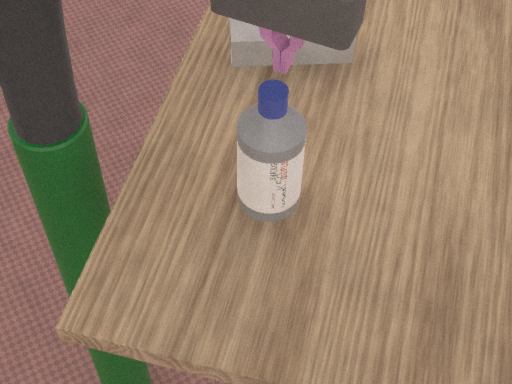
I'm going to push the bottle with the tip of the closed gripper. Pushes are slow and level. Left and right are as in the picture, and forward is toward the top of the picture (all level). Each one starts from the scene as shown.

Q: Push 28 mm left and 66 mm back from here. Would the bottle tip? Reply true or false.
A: true

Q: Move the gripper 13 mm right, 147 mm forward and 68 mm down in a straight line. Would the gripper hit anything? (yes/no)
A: no
